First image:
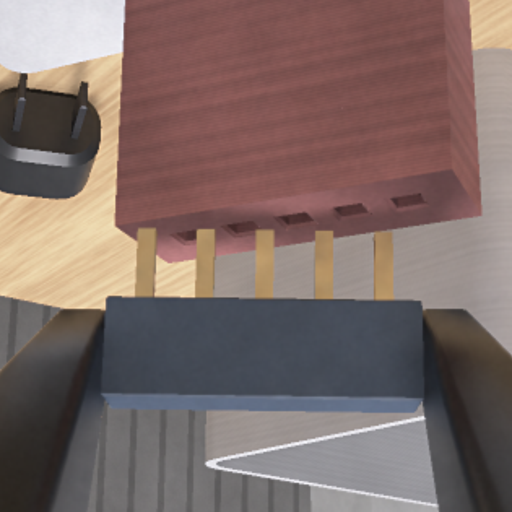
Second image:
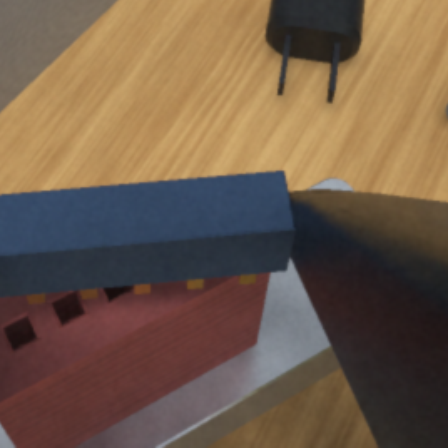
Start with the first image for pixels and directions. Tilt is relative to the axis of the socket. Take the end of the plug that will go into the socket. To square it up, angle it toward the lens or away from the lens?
Away from the lens
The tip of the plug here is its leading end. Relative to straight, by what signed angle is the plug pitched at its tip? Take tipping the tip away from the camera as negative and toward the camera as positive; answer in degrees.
+2.4°
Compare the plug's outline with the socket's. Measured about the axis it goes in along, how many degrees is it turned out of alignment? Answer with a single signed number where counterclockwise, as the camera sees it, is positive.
-23.1 degrees
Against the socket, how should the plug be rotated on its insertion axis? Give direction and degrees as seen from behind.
Anticlockwise 23.1°
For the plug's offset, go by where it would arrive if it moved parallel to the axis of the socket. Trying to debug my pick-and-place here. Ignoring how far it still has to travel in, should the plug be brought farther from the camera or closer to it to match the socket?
Farther
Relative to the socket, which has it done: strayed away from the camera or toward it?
toward
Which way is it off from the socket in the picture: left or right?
Left
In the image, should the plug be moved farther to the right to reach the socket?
Yes
